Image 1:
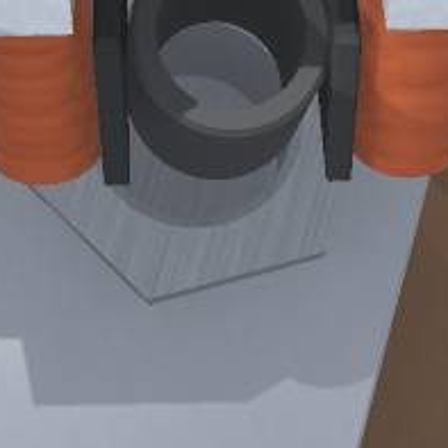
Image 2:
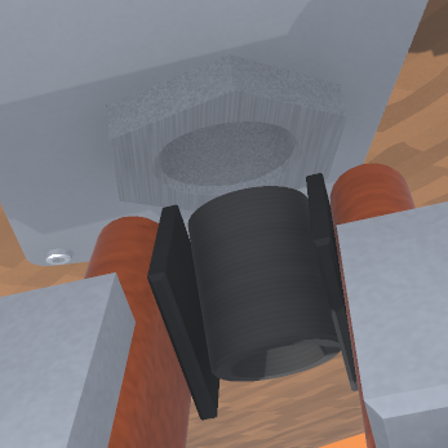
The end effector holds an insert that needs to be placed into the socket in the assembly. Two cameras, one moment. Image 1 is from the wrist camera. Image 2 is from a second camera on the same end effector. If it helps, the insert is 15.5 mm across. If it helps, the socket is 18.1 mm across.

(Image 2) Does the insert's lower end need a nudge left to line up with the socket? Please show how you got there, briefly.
Leading end at [249, 216], socket at [228, 161]
Gap along the axis ≈ 8.6 mm
Pushed straight in, it lands at [239, 156]
Its miss has a component of 11.8 px right
Scale that way ≈ 7.63 px/mm
Offset = 11.8 / 7.63 = 1.5 mm
Answer: Yes
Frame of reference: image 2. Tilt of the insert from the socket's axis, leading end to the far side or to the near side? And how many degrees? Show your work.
If it were straight, the insert would be seen about 66° from end-on
It's seen about 65° from end-on
Its rear end leans 66 - 65 = 1° to the near side, so its leading end points to the far side
Answer: Far side, 1°
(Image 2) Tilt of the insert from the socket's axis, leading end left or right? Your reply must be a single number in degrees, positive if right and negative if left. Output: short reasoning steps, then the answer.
Leading end at [249, 216]
10 mm back along its center line: [264, 291]
If it were straight, that would be at [261, 292]
The difference has a component of 3.2 px right
At about 8.39 px/mm, that's 3.2 / 8.39 = 0.4 mm
Its rear end leans asin(0.4 / 10) = 2° that way, so its leading end points left
Answer: -2
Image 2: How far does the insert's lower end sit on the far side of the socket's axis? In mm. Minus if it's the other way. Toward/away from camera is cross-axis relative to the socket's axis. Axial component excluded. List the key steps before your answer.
Leading end at [249, 216], socket at [228, 161]
Gap along the axis ≈ 8.6 mm
Pushed straight in, it lands at [239, 156]
Its miss has a component of 3.2 px to the near side
Scale that way ≈ 3.55 px/mm
Offset = 3.2 / 3.55 = 0.9 mm
Answer: -0.9
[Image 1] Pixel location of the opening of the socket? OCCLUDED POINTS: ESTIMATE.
[194, 117]
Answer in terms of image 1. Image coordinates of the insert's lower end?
[215, 89]
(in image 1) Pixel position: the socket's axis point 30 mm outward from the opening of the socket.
[200, 35]
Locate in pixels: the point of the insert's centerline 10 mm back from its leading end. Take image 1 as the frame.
[223, 60]
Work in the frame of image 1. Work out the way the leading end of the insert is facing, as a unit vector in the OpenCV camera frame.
[-0.10, -0.03, 0.99]
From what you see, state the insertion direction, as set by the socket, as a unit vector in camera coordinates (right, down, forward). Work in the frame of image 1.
[-0.06, -0.04, 1.00]
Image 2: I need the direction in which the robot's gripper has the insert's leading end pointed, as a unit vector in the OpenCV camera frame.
[-0.20, -0.84, 0.51]
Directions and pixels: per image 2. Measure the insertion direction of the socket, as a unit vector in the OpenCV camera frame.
[-0.16, -0.86, 0.49]
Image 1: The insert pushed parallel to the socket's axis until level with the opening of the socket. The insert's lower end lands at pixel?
[212, 109]
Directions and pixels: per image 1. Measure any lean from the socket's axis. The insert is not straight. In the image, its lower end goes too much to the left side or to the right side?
left
